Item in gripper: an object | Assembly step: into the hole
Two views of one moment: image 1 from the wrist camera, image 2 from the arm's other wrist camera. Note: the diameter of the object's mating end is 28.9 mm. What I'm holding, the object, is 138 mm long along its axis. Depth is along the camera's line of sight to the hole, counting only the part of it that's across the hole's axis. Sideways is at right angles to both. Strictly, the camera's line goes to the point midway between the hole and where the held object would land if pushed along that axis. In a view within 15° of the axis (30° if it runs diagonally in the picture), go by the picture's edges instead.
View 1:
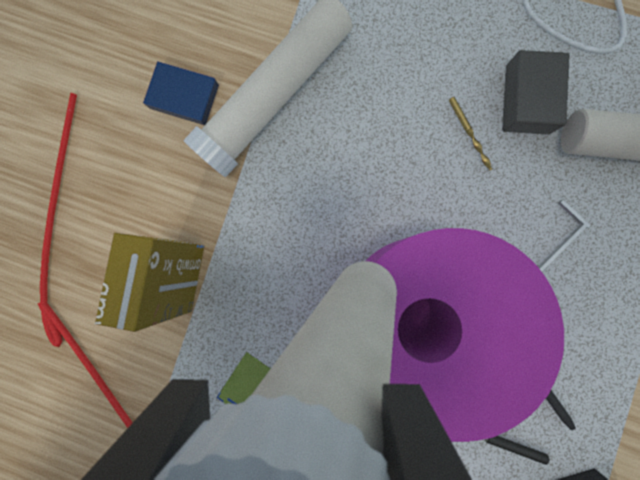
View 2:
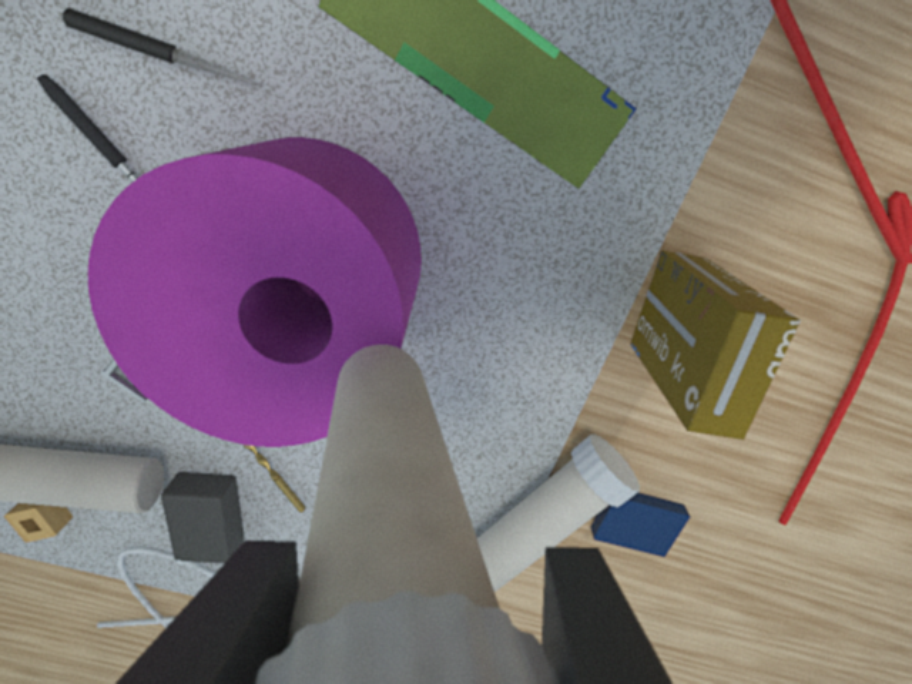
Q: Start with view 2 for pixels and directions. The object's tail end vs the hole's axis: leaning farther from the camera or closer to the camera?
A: closer

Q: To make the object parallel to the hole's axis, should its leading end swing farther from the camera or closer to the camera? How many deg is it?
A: 15° closer

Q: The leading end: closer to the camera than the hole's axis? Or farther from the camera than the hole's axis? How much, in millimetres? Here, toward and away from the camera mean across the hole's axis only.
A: 1.1 mm farther

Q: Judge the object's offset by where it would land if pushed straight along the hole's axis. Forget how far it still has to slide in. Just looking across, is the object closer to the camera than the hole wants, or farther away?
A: farther away

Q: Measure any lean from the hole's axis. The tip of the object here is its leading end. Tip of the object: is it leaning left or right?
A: Left.

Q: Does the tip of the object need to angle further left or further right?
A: Further right
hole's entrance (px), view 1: (429, 330)
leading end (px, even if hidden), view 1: (366, 290)
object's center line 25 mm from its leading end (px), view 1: (360, 306)
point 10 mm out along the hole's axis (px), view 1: (435, 334)
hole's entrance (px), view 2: (285, 322)
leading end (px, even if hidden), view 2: (381, 385)
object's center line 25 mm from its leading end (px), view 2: (383, 411)
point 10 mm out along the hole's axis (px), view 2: (275, 334)
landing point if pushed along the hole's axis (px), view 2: (384, 374)
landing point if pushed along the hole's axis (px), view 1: (364, 289)

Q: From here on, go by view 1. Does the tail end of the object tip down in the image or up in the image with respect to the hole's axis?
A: down

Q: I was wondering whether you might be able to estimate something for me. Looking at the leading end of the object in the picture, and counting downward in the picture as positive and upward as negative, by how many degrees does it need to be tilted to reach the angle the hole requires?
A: +11°
